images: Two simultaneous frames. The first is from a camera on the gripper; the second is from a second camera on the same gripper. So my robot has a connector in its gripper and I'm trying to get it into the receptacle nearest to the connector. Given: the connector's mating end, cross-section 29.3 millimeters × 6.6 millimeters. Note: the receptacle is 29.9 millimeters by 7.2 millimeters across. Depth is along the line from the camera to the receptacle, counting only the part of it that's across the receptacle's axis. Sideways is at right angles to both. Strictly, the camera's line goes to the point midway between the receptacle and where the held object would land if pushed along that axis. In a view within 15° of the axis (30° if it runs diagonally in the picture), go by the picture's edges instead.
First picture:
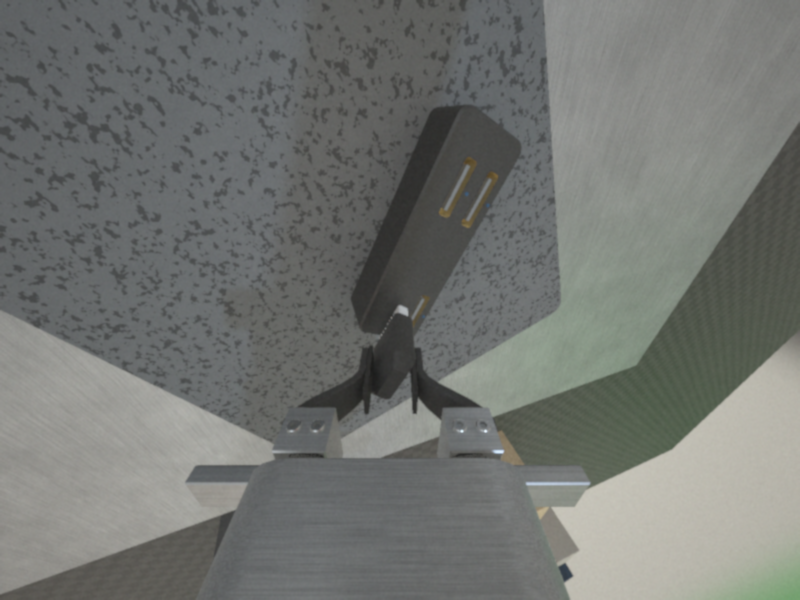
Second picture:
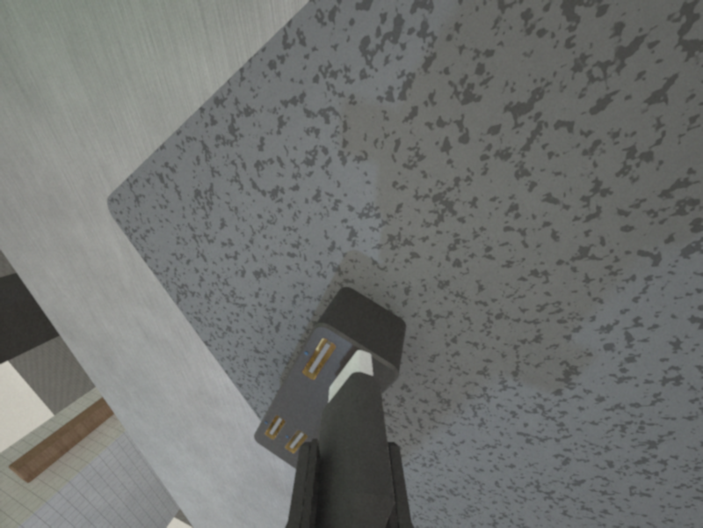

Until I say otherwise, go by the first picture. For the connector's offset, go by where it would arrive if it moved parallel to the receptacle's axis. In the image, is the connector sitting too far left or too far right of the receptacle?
Left

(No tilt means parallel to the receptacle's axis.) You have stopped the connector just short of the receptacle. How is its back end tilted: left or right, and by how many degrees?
Left, 14.5°

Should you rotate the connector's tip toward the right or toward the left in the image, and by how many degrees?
Toward the left, 14.5°

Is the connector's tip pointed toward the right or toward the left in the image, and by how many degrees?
Toward the right, 14.5°

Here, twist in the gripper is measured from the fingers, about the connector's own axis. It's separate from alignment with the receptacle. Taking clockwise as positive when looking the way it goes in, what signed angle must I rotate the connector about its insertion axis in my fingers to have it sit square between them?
-26.7°

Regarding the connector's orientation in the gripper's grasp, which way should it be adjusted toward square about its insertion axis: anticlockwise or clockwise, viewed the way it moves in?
Anticlockwise

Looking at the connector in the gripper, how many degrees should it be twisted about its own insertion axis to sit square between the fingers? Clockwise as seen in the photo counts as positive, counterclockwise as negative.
-26.7°

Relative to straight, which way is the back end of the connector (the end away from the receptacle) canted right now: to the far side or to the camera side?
Camera side

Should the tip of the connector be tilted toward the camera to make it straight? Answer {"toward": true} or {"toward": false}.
{"toward": true}

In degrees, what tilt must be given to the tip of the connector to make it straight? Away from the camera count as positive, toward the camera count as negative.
-11.4°
